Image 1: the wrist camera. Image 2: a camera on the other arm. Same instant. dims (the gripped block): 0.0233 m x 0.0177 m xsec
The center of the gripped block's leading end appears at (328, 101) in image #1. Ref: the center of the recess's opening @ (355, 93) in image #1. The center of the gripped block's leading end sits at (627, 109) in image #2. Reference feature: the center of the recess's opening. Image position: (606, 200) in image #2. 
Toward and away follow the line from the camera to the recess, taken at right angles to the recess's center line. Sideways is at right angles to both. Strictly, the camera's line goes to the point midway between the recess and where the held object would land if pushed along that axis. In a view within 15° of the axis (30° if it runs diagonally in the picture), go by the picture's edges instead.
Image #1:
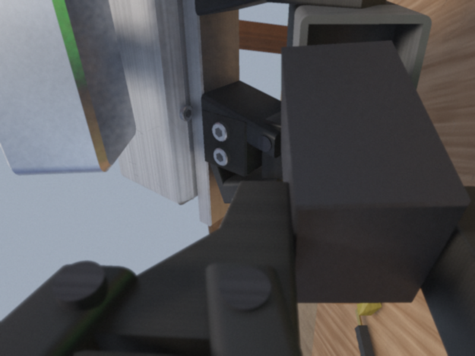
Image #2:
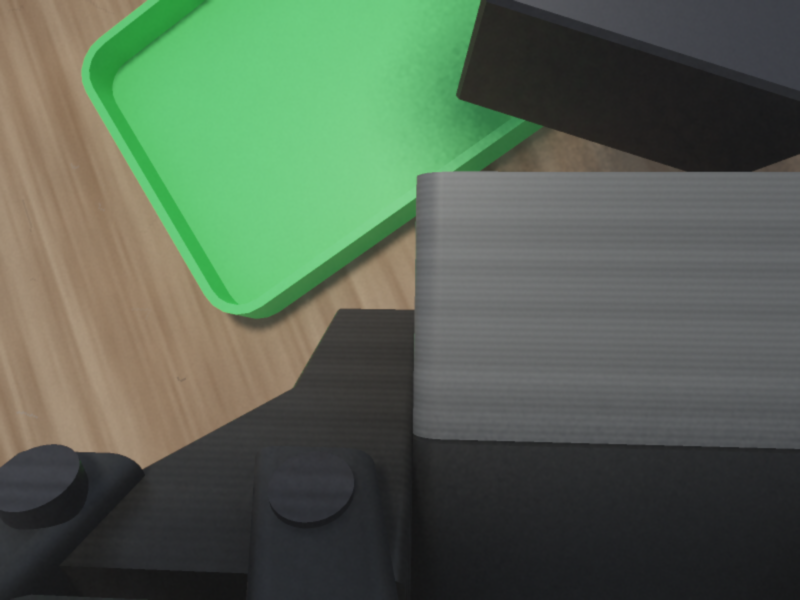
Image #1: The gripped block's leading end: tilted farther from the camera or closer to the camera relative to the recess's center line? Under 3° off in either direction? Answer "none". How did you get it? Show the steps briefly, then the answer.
If it were straight, the gripped block would be seen about 21° from end-on
It's seen about 37° from end-on
Its tail end leans 37 - 21 = 16° farther from the camera, so its leading end points closer to the camera
So: closer
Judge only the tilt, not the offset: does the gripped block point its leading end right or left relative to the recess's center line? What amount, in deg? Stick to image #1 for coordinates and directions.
right, 8°
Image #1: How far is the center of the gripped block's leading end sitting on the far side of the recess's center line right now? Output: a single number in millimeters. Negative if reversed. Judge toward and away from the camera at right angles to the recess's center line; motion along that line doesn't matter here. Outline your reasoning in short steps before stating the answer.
Image #1: leading end at (328, 101), recess at (355, 93)
Image #2: leading end at (627, 109), recess at (606, 200)
Let g be the gap along the axis, d the offset away from image #1's camera, and s the offset to the right in image #1
s ≈ -4.8 mm
In image #1 it looks -1.5 mm out along the axis: 0.37 g + 0.93 d + 0.08 s = -1.5
In image #2 it looks 6.1 mm out along the axis: 0.99 g - 0.1 d - 0.1 s = 6.1
Solving: g = 5.3 mm, d = -3.3 mm
So: -3.3
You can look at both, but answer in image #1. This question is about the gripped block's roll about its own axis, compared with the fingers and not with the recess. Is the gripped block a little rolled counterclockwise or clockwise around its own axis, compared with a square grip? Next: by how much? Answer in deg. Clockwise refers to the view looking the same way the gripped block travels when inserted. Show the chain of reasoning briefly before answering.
Across its leading end, its midline runs from (281, 103) to (377, 99)
Square in the fingers, that would run from (281, 101) to (377, 101)
So it's rolled about 3° counterclockwise
So: counterclockwise, 3°
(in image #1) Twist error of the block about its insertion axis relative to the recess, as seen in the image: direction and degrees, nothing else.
counterclockwise 3°
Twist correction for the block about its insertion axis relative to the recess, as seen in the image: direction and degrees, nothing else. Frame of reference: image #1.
clockwise 3°
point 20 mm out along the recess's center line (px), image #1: (381, 134)
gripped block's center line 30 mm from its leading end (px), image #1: (357, 235)
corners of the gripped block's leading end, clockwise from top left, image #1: (281, 46), (391, 39), (367, 145), (281, 149)
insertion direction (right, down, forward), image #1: [0.07, -0.51, 0.86]
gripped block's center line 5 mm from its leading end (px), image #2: (649, 40)
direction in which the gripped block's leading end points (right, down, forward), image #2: [-0.30, 0.95, 0.01]
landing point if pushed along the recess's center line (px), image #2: (625, 188)
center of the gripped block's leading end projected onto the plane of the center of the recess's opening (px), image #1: (325, 92)
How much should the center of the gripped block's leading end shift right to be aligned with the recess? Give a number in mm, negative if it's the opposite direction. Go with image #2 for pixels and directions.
-1.3
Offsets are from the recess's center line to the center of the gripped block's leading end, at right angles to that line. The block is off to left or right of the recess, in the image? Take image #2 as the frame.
Right
